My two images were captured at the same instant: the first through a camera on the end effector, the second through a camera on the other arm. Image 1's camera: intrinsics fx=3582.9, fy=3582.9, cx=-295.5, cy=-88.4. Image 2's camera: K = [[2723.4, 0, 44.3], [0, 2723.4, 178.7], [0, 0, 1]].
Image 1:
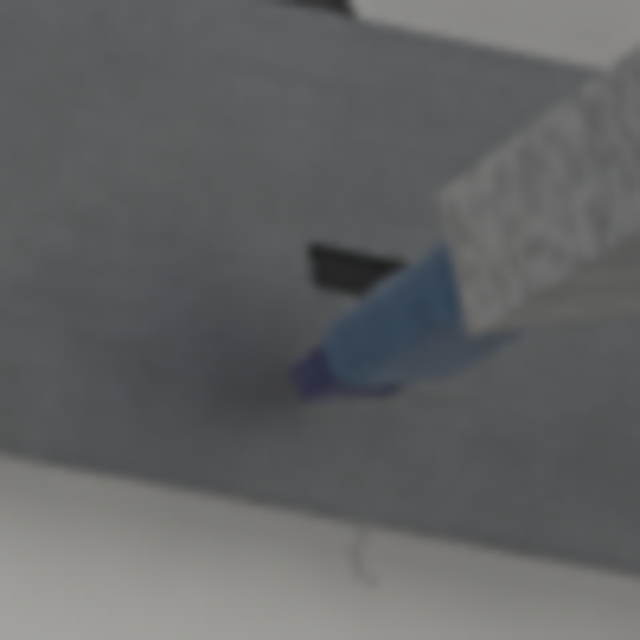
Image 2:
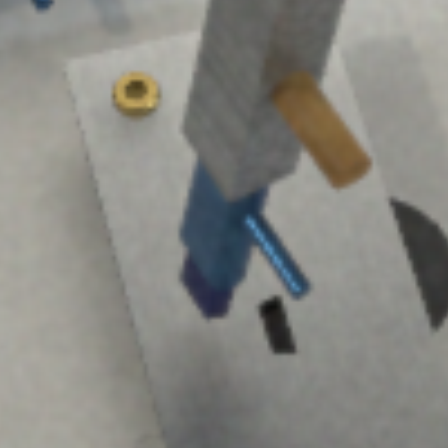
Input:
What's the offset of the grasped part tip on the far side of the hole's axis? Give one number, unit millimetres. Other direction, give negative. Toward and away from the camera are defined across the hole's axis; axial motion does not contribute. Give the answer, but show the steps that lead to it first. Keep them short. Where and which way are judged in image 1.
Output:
Image 1: tip at (344, 380), hole at (361, 275)
Image 2: tip at (202, 295), hole at (276, 326)
Let g be the gap along the axis, d the offset away from image 1's camera, and s the offset downward in image 1
s ≈ 4.6 mm
In image 1 it looks -2.3 mm out along the axis: 0.35 g + 0.94 d - 0.03 s = -2.3
In image 2 it looks 2.6 mm out along the axis: 0.45 g - 0.7 d - 0.56 s = 2.6
Solving: g = 5.0 mm, d = -4.2 mm
Answer: -4.2
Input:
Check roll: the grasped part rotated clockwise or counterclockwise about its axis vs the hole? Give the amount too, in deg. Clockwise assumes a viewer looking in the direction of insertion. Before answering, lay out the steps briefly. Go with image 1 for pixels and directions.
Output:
Across its tip, its midline runs from (339, 360) to (348, 400)
Matched to the hole, that would run from (345, 360) to (342, 400)
So it's rolled about 17° counterclockwise
Answer: Counterclockwise, 17°
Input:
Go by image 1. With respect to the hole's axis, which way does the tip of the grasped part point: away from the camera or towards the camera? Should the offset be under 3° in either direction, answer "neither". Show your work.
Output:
If it were straight, the grasped part would be seen about 20° from end-on
It's seen about 24° from end-on
Its tail end leans 24 - 20 = 4° away from the camera, so its tip points towards the camera
Answer: Towards
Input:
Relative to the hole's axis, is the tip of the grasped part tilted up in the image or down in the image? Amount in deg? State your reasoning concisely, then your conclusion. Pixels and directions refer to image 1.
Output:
Tip at (344, 380)
30 mm back along its center line: (610, 206)
If it were straight, that would be at (601, 325)
The difference has a component of 112.5 px up in the image
At about 26.05 px/mm, that's 112.5 / 26.05 = 4.3 mm
Its tail end leans asin(4.3 / 30) = 8° that way, so its tip points down in the image
Answer: Down, 8°
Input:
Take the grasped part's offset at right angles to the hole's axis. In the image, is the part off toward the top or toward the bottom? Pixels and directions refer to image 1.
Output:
Bottom
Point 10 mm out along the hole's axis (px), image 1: (434, 253)
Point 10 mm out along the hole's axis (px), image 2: (275, 271)
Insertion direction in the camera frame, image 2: [0.08, 0.50, 0.86]
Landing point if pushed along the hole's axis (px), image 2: (203, 323)
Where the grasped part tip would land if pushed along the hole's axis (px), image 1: (308, 388)
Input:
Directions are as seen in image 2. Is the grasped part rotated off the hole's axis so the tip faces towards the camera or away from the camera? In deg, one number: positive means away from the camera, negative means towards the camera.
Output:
-2
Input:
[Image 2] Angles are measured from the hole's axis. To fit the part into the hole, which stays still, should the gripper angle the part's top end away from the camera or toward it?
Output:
Angle the top end 2 degrees toward the camera.
